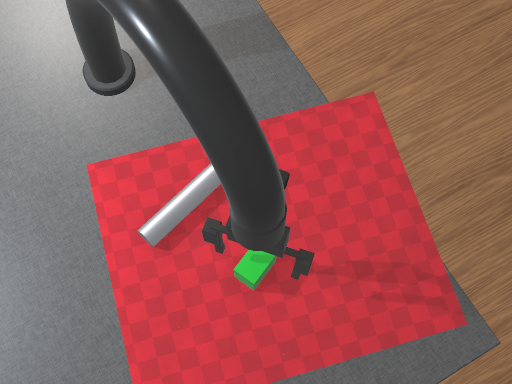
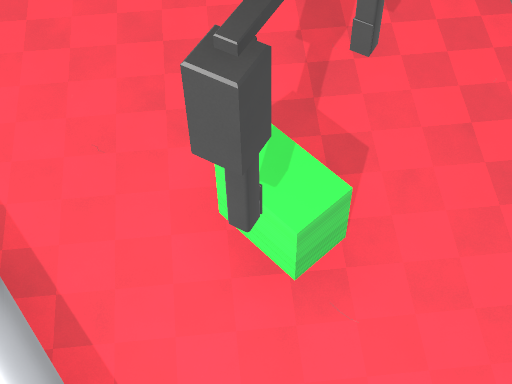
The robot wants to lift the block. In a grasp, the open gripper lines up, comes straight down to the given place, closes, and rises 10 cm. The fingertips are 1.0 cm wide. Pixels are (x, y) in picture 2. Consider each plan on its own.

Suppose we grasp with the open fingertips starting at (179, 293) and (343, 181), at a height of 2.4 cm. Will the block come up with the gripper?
Yes

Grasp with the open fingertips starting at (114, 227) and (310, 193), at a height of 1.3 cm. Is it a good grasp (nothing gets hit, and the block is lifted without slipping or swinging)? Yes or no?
No

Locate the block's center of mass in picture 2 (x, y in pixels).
(282, 200)

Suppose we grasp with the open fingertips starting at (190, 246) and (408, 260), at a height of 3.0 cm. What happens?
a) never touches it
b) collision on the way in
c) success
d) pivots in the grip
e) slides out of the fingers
e

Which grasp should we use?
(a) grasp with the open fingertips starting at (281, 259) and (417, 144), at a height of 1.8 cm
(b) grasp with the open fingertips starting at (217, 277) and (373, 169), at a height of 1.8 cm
(b)

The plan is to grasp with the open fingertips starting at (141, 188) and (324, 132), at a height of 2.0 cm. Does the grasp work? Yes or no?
No

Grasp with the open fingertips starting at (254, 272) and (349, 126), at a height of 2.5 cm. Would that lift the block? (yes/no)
yes

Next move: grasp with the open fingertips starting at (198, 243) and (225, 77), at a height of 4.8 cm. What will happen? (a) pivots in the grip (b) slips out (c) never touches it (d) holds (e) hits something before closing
c

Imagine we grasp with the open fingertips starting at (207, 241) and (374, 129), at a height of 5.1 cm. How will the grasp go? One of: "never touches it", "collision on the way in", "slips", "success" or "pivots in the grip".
never touches it

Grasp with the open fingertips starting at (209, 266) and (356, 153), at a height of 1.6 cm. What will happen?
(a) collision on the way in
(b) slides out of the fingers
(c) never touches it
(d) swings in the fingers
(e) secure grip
e

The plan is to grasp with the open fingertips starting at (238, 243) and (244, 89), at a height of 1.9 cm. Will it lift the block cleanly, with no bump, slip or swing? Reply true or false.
false
